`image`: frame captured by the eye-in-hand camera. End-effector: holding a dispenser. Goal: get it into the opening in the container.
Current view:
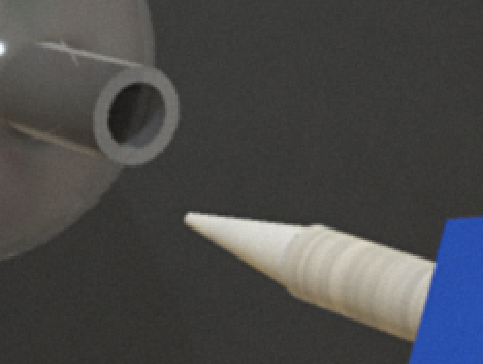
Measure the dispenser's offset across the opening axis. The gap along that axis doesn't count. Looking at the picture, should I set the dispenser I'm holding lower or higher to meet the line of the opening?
higher

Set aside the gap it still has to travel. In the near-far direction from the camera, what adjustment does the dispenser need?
Move it nearer the camera.

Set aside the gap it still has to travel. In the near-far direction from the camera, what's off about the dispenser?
It's too far from the camera.

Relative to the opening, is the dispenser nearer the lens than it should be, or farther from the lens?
Farther
